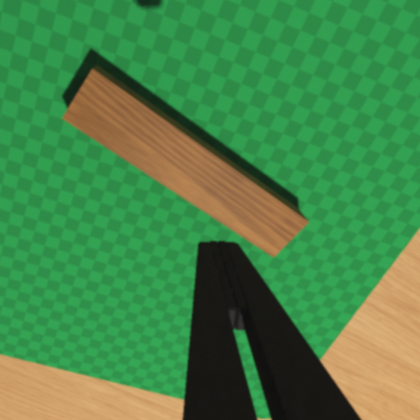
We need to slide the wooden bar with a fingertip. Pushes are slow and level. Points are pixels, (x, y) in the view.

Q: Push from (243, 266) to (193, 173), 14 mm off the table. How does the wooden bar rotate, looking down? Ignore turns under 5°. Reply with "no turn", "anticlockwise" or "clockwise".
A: anticlockwise
